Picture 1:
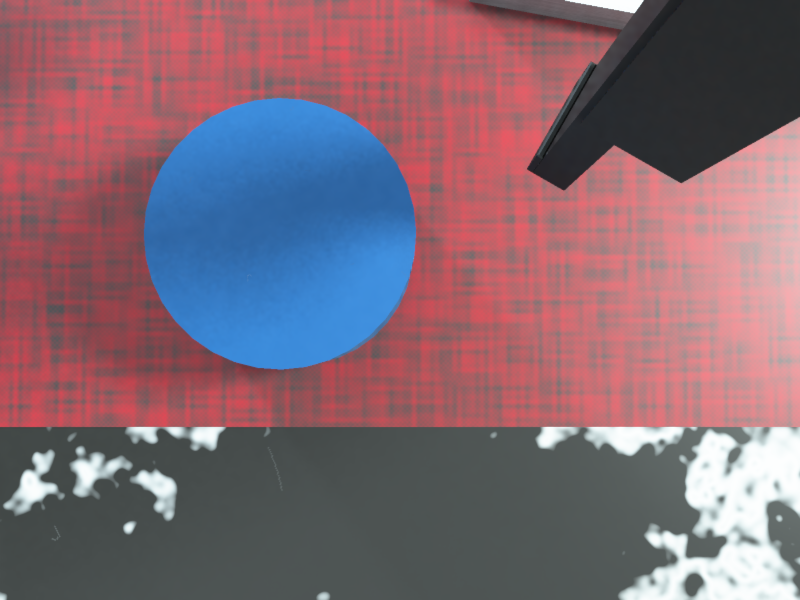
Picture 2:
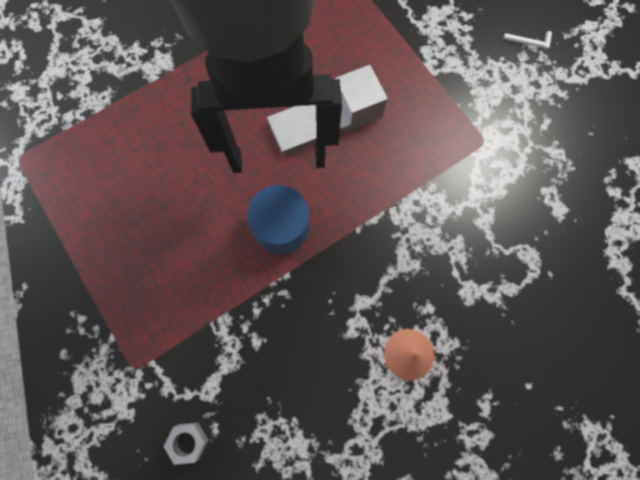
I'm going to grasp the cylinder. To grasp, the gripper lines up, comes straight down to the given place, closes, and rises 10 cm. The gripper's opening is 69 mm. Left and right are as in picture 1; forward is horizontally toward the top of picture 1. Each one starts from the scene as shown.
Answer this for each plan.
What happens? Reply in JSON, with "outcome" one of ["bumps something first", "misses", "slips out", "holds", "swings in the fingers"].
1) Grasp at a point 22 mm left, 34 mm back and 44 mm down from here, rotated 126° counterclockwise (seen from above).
{"outcome": "holds"}
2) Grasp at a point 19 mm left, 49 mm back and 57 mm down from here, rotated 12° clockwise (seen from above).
{"outcome": "bumps something first"}
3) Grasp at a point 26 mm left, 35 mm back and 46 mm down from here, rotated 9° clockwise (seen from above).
{"outcome": "holds"}
